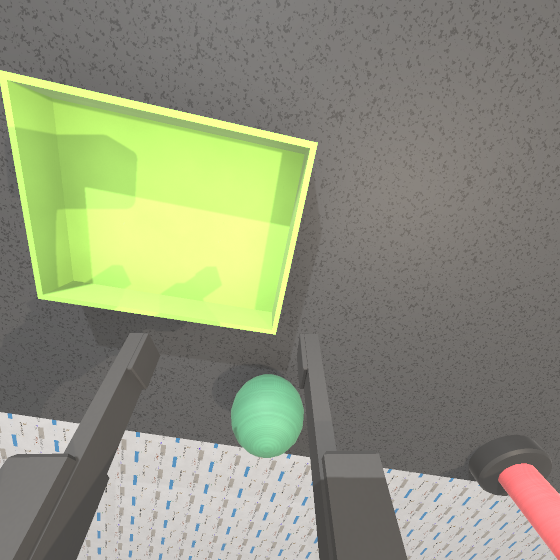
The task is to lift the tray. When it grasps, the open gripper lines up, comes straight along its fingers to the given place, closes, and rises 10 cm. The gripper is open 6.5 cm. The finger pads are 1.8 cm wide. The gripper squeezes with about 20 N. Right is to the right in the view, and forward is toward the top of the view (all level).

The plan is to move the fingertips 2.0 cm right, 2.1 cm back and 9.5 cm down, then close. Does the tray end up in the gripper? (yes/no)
yes
